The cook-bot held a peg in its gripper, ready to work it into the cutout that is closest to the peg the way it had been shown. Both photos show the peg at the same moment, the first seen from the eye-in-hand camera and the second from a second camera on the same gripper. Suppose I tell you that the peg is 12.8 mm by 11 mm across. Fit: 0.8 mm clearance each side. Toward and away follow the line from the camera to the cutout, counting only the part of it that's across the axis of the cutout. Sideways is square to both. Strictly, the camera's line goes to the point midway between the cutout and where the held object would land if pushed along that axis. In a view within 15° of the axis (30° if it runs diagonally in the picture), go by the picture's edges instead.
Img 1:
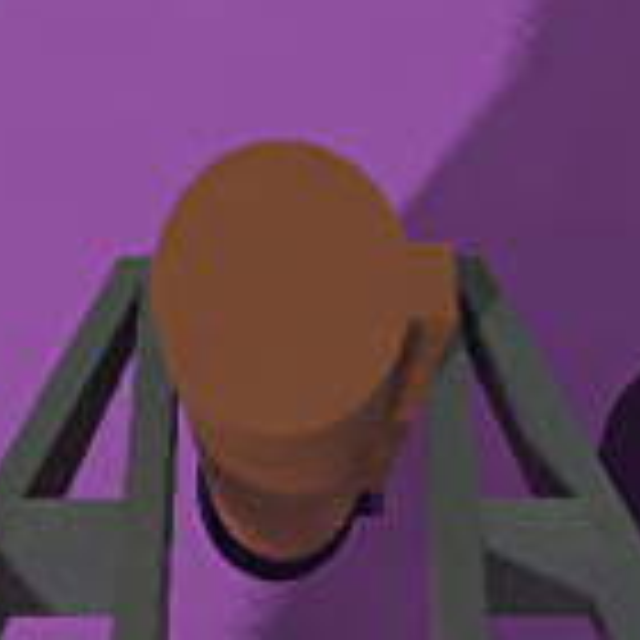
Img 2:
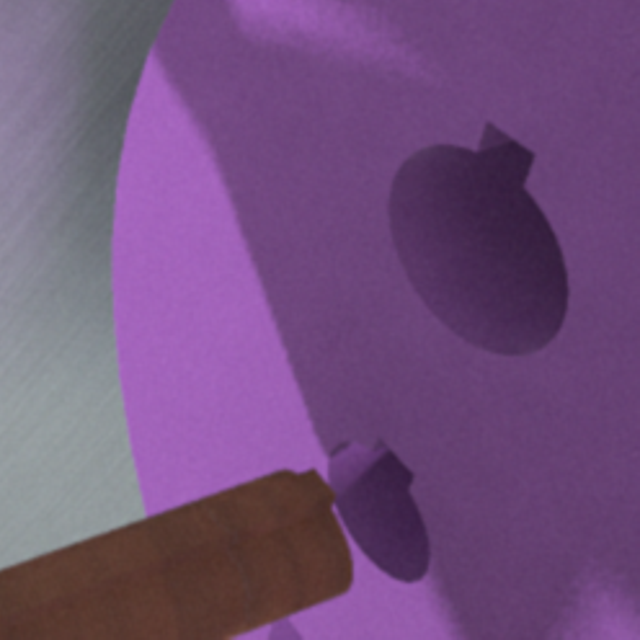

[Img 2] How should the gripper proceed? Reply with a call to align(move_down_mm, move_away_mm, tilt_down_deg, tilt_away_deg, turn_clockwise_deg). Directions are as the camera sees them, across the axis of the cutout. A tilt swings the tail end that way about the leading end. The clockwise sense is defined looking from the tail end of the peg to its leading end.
align(0.4, 0.4, 0, 0, 0)
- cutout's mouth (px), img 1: [277, 481]
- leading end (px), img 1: [284, 467]
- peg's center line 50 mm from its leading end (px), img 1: [282, 358]
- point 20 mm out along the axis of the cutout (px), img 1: [274, 451]
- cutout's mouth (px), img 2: [376, 510]
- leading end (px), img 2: [309, 531]
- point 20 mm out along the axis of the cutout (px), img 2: [190, 582]
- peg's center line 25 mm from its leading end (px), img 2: [64, 623]
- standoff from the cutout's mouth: 7.4 mm
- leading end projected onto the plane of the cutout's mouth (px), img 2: [375, 505]
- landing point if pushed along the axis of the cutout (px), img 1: [284, 478]
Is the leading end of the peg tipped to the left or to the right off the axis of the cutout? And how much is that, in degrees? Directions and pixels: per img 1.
0°
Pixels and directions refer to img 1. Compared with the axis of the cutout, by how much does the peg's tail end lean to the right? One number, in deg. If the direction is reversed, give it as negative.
0
